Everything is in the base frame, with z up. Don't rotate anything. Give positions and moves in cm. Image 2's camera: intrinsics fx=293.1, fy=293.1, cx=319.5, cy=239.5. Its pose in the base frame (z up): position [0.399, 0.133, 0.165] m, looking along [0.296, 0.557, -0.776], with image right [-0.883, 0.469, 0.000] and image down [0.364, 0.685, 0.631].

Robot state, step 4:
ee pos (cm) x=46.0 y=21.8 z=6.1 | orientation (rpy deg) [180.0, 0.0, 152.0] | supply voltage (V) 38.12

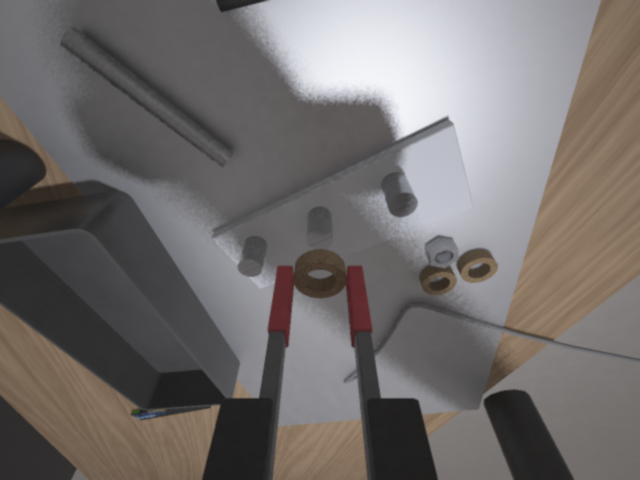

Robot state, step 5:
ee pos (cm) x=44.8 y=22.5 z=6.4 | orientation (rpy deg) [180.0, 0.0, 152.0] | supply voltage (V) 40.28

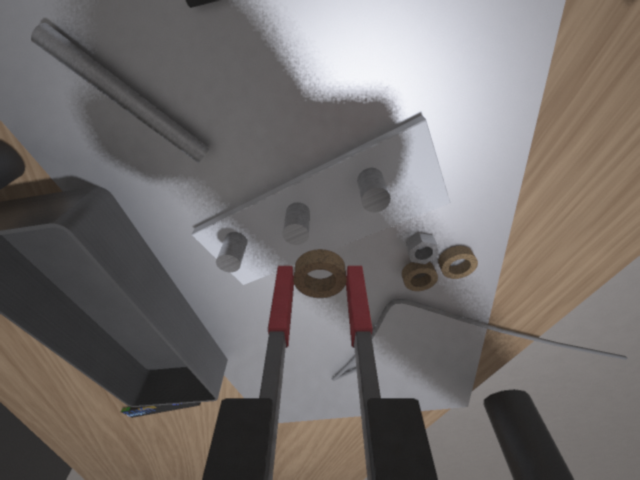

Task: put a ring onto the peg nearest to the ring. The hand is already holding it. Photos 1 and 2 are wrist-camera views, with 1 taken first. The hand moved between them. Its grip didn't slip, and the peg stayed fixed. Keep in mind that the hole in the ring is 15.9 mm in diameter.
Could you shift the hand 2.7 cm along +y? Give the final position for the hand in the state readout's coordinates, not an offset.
x=44.8 y=25.2 z=6.4
